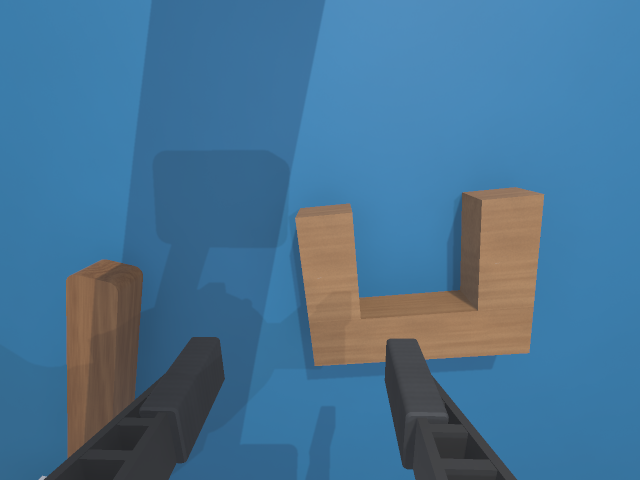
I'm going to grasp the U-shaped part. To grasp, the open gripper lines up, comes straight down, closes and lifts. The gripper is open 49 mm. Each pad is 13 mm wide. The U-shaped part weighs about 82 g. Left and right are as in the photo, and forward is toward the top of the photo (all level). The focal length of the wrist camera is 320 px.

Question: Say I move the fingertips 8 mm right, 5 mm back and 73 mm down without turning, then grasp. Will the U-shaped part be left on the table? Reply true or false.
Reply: false

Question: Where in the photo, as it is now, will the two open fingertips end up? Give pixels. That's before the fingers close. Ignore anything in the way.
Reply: (284, 278) and (378, 277)

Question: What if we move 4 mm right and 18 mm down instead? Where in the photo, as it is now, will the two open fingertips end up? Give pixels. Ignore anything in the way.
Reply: (249, 327) and (387, 328)

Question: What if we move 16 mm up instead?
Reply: (201, 400) and (395, 403)
